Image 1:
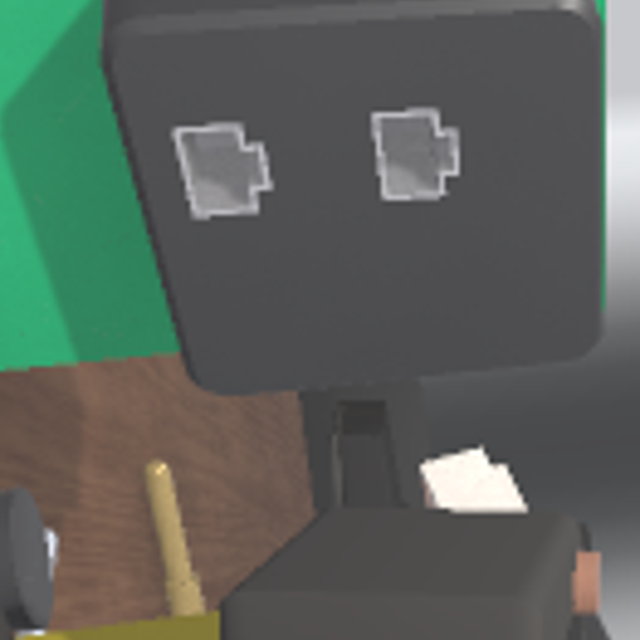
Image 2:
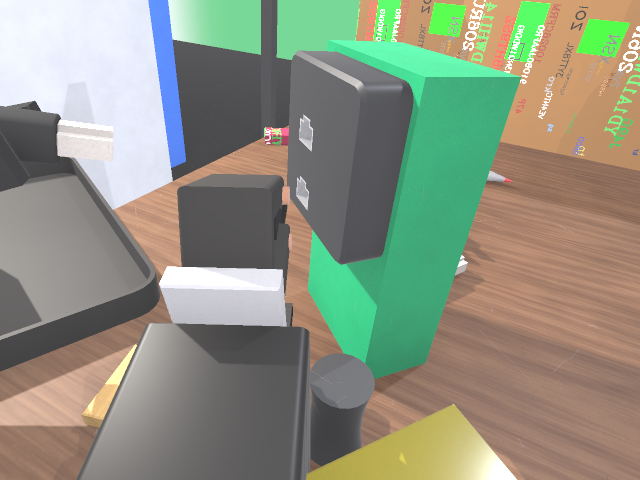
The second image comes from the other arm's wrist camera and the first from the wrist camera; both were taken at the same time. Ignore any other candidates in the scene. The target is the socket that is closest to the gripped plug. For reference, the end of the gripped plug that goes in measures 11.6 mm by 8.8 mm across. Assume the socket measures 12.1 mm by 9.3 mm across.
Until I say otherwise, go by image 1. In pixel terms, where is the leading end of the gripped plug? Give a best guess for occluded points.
(455, 493)
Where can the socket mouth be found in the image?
(409, 156)
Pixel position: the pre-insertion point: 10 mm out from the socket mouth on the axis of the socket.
(416, 199)
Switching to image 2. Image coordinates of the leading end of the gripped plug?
(113, 145)
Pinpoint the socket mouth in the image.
(305, 134)
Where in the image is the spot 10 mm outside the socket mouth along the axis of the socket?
(280, 135)
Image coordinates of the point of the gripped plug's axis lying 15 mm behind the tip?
(59, 139)
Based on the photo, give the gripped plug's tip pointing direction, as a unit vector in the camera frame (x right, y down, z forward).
[0.89, 0.02, 0.46]
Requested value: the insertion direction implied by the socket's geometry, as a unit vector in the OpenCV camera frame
[0.92, -0.15, 0.36]
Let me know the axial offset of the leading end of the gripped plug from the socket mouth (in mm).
66.7
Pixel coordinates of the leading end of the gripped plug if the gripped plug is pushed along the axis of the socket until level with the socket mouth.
(303, 134)
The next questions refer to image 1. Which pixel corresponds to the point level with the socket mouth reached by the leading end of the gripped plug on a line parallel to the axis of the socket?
(400, 140)
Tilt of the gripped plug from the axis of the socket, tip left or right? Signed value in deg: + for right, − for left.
-11
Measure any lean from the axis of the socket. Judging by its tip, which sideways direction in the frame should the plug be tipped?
Right
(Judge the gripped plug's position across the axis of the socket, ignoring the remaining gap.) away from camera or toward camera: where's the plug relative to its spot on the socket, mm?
toward camera, 2.5 mm
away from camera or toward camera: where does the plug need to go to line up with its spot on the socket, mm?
away from camera, 2.5 mm
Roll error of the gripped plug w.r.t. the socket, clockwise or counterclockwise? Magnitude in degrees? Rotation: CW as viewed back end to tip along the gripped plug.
1° counterclockwise
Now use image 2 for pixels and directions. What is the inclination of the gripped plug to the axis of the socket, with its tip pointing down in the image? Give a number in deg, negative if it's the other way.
11
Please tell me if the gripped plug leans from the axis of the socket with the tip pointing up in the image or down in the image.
Down
